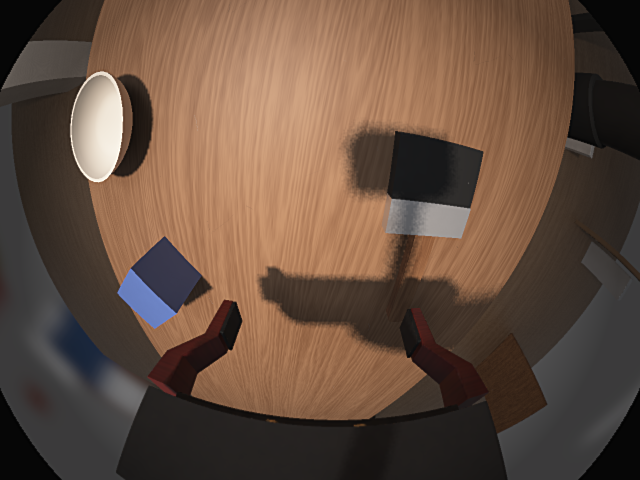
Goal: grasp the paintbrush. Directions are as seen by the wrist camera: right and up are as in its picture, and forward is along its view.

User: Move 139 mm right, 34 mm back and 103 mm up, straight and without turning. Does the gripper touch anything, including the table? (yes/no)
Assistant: no
